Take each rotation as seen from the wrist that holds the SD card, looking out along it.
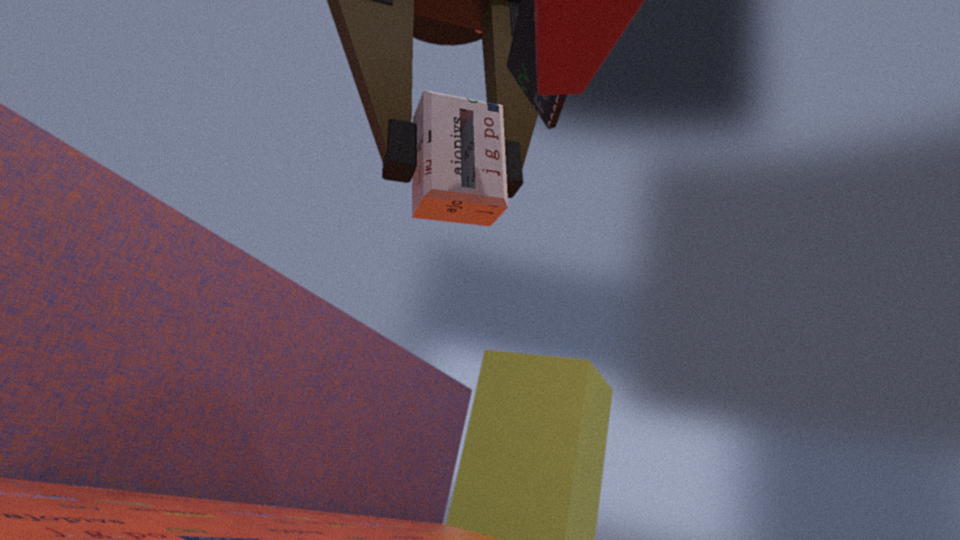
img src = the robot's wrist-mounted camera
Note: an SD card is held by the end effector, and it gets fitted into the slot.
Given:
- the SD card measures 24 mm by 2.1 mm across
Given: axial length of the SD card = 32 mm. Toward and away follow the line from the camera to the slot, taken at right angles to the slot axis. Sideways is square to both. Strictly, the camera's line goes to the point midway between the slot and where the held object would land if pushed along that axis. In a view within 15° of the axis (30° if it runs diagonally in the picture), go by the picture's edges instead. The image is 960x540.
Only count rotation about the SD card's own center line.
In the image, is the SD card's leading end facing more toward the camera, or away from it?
Away

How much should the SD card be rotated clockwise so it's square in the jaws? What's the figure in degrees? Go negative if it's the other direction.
21

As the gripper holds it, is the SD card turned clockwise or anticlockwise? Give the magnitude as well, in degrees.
21 degrees anticlockwise
